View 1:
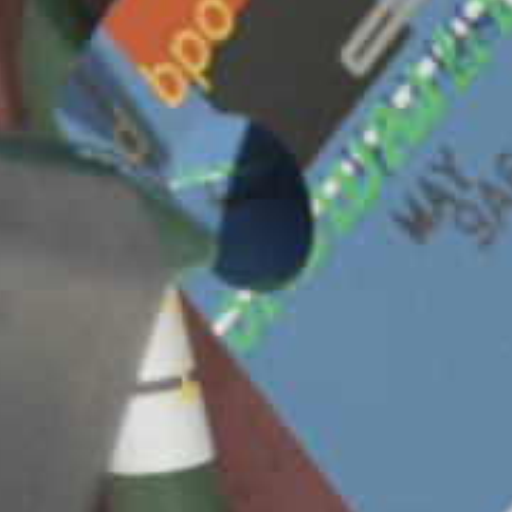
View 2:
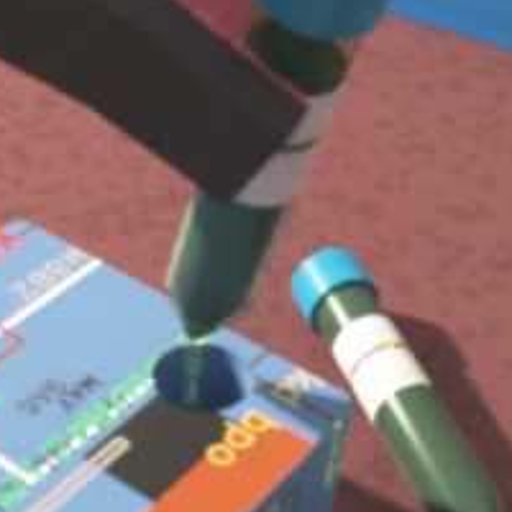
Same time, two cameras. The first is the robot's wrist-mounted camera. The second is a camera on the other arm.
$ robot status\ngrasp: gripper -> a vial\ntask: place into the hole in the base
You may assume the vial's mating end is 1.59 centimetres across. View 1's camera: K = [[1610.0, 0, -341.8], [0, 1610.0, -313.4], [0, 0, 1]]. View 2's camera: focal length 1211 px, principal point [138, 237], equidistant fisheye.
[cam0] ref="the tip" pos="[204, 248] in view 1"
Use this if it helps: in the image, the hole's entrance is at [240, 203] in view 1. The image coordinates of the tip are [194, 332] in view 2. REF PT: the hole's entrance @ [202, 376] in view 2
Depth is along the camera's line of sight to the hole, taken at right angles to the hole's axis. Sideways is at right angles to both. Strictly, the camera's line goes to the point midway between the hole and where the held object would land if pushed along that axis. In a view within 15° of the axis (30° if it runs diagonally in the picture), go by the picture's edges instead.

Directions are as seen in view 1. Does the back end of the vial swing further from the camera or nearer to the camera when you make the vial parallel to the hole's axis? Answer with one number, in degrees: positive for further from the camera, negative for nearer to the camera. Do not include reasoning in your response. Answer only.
-1
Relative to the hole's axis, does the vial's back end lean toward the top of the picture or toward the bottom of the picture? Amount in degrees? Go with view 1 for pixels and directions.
Up, 17 degrees
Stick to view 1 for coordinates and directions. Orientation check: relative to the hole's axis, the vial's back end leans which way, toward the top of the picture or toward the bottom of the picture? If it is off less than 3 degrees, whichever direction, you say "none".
Up
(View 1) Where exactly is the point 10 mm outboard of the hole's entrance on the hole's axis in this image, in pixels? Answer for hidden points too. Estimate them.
[178, 216]
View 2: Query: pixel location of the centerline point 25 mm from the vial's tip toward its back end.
[223, 252]
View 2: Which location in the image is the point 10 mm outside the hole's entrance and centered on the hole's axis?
[205, 336]
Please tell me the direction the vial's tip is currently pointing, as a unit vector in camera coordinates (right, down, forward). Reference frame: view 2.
[-0.16, 0.60, 0.79]
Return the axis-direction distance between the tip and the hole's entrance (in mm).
8.2 mm
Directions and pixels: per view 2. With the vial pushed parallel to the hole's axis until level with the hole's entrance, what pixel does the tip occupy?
[191, 364]
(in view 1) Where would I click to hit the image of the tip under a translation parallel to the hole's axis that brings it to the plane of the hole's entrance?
[255, 236]
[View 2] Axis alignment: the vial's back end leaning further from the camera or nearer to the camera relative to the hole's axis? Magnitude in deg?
Nearer, 15 degrees
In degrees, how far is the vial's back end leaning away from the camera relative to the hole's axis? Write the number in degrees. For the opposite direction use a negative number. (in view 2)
-15
